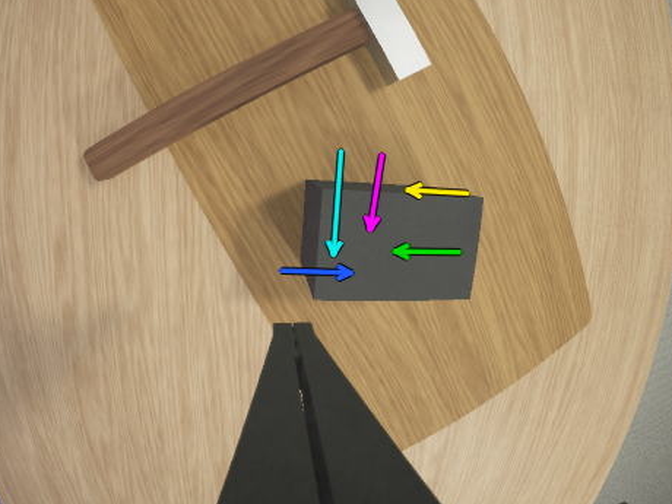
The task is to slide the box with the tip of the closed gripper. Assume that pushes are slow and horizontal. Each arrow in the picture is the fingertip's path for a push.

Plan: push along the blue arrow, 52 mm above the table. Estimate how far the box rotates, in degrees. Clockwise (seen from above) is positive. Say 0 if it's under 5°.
-16

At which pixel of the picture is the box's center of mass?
(382, 234)

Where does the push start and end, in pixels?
From (282, 270) to (350, 272)
